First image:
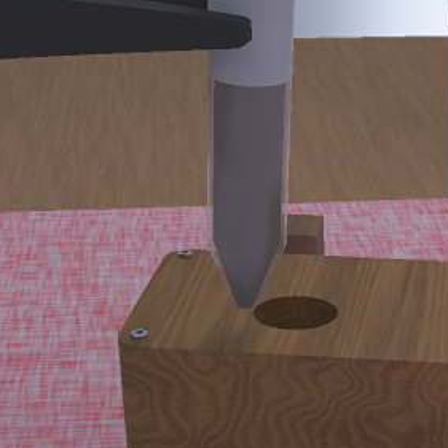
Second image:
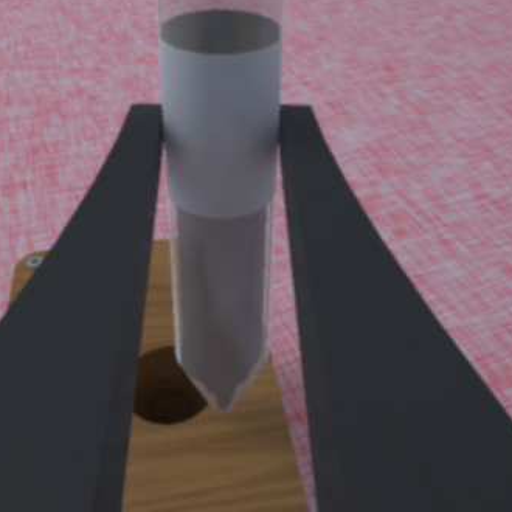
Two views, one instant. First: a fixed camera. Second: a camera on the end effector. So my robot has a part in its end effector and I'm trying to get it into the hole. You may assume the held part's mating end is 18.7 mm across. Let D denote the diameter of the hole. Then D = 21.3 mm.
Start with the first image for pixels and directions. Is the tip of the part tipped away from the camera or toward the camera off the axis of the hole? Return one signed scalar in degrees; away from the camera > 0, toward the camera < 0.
0
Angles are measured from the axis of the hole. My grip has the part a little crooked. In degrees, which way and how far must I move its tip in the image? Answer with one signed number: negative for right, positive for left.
-3°
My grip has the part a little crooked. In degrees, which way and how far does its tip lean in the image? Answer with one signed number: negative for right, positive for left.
3°
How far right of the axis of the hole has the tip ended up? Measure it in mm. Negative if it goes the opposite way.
-12.4
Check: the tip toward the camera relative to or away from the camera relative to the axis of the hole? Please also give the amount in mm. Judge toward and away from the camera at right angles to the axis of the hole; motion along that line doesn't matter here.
Toward, 9.1 mm
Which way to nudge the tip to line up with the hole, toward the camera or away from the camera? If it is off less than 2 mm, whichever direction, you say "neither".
Away
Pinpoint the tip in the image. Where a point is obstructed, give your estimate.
(245, 308)
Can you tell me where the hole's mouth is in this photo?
(295, 312)
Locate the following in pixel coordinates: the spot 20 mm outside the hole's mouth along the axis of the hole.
(294, 236)
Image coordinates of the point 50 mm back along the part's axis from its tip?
(249, 103)
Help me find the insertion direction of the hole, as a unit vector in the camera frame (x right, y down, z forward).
[-0.01, 0.86, 0.51]
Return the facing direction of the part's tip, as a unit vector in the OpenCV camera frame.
[-0.07, 0.86, 0.51]
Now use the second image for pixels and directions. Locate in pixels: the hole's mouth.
(169, 383)
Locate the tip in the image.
(222, 403)
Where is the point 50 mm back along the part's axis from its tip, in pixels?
(221, 216)
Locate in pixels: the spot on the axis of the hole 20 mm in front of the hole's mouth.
(165, 323)
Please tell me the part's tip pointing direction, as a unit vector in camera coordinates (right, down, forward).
[0.00, 0.86, 0.50]
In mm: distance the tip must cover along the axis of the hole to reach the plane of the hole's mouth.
5.2 mm
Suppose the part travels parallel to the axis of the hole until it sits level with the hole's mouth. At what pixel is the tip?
(222, 418)
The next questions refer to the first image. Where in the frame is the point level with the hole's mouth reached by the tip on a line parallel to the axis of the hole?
(245, 328)
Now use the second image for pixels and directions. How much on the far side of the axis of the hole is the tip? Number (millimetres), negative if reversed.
-9.8
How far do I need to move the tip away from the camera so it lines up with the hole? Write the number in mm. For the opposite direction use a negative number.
9.8
